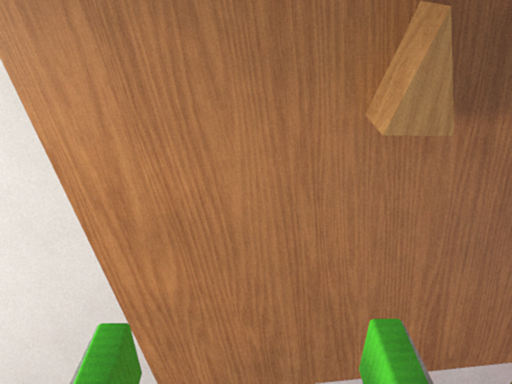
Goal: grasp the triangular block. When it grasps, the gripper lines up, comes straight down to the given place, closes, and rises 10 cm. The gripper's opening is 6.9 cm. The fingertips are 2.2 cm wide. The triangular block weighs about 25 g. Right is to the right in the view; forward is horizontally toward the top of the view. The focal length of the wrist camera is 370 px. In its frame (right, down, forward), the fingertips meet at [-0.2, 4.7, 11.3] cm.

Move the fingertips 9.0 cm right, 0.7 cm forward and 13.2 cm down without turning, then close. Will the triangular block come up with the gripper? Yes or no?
No
